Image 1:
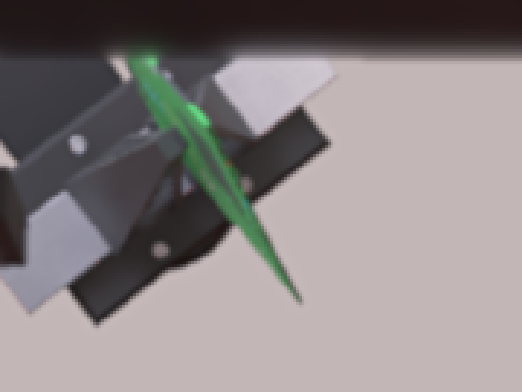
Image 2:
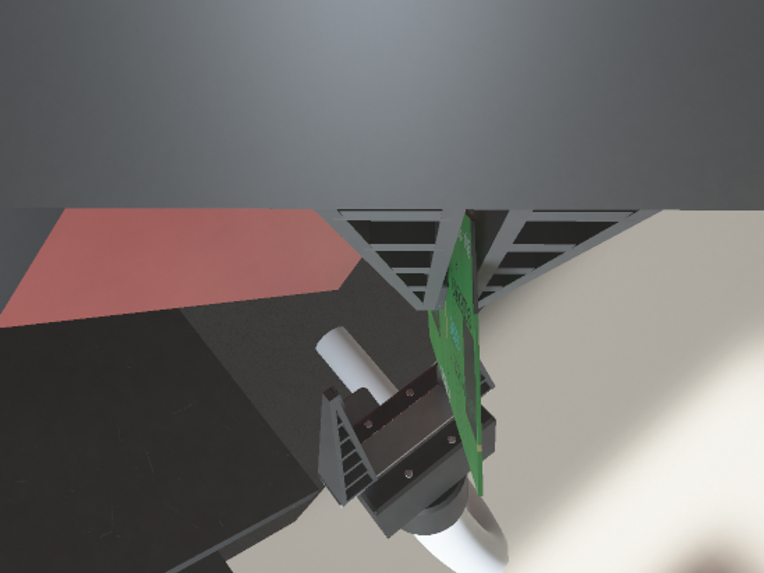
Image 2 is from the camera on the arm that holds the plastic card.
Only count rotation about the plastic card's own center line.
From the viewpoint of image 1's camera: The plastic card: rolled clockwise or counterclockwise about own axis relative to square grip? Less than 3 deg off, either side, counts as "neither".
Clockwise
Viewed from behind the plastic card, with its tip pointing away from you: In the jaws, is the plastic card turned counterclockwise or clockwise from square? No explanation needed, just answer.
Counterclockwise
